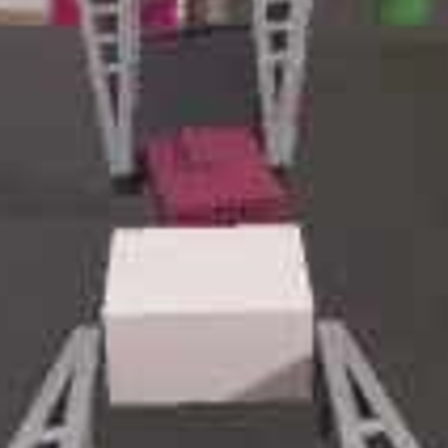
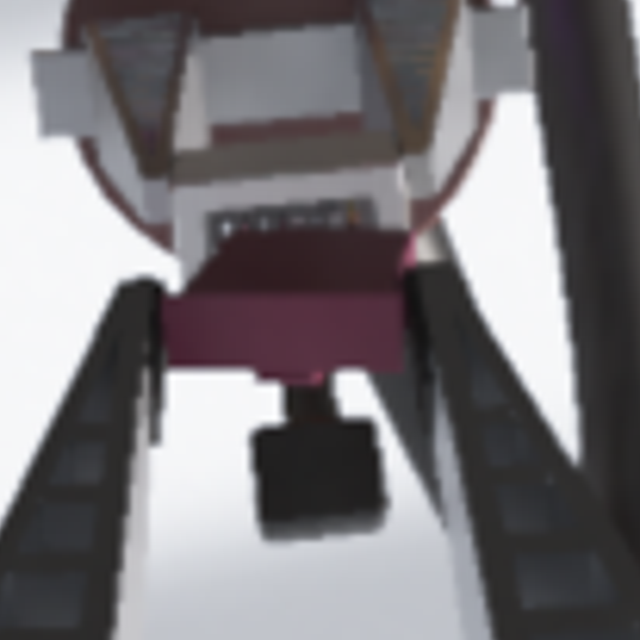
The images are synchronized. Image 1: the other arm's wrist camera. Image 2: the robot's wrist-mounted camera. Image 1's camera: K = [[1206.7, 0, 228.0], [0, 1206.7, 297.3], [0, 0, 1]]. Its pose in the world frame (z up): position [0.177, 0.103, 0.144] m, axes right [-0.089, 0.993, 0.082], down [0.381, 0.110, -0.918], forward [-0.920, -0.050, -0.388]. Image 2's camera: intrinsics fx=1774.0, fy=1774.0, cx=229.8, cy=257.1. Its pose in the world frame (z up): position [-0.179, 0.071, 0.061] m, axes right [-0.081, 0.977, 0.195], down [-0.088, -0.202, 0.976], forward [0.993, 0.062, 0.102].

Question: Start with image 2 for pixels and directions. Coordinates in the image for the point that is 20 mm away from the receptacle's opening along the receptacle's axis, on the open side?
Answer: (294,275)
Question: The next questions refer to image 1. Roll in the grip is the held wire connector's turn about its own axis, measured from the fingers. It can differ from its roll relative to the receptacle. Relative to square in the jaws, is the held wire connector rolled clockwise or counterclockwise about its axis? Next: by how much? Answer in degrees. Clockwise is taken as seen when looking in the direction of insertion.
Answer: 0 degrees
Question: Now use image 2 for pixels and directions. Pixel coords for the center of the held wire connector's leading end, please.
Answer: (322,258)
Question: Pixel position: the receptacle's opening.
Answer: (291,233)
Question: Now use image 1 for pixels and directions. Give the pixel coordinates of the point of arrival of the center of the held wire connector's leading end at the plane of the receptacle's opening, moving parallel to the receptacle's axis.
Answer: (227,275)
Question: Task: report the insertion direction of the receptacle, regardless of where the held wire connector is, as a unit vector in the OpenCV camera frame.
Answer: [0.03, 0.49, -0.87]
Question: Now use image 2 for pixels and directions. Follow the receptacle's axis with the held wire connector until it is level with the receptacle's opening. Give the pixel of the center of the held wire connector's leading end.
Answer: (316,220)
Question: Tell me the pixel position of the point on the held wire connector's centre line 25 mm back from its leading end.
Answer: (286,325)
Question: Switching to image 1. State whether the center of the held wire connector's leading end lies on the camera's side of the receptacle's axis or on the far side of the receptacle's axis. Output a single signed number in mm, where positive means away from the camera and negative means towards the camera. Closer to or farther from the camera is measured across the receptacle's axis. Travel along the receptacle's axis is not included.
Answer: 1.2
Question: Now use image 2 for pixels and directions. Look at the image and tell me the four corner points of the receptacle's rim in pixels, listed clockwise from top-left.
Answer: (201,211), (376,194), (381,255), (207,272)
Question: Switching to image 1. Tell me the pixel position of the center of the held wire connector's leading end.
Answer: (224,218)
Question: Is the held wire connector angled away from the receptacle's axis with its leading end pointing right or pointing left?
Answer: Right
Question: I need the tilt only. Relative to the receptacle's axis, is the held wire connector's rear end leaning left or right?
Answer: Left
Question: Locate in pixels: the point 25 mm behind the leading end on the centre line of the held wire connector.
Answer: (199,158)
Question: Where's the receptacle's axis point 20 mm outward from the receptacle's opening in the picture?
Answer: (205,209)
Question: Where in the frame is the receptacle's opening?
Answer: (207,268)
